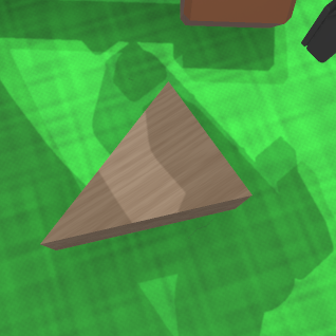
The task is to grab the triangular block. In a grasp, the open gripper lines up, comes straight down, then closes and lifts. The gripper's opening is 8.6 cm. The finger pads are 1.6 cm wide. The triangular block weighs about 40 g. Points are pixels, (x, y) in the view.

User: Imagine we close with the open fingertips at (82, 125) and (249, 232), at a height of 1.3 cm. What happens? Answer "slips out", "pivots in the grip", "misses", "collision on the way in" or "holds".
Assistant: holds
